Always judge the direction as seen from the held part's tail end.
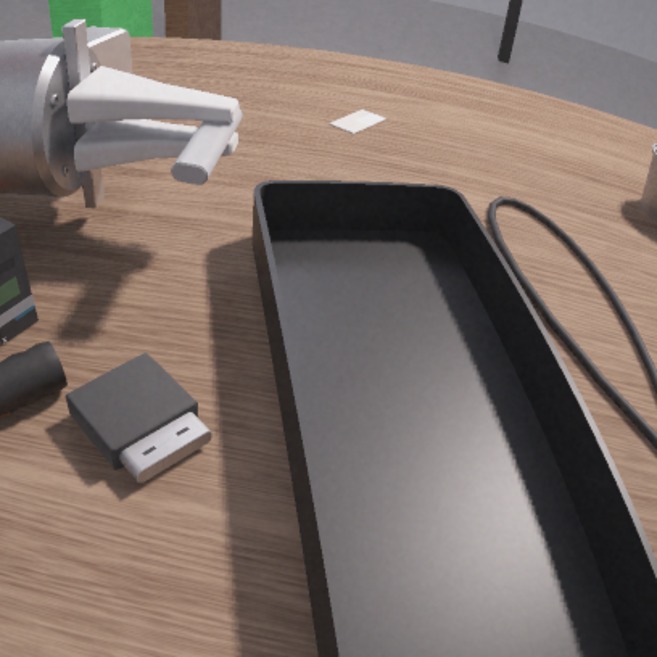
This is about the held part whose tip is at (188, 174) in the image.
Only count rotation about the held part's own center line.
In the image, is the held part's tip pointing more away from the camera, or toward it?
Toward

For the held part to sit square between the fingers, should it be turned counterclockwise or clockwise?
Clockwise
